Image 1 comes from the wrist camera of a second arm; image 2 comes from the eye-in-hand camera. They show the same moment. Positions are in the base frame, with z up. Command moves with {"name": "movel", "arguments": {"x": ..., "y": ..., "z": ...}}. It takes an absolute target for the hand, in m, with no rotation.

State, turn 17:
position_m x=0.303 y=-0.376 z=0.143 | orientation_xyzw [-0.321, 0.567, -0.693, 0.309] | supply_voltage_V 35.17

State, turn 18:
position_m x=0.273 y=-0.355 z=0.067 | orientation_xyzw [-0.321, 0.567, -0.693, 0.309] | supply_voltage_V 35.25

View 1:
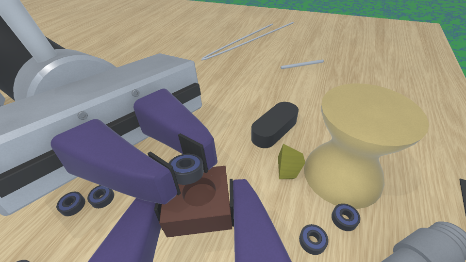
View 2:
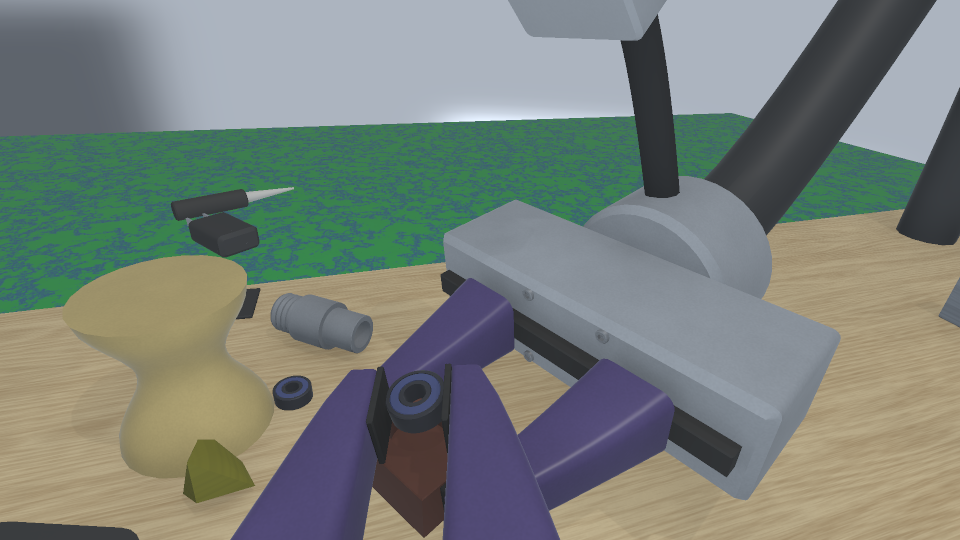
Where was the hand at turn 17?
x=0.303 y=-0.376 z=0.143
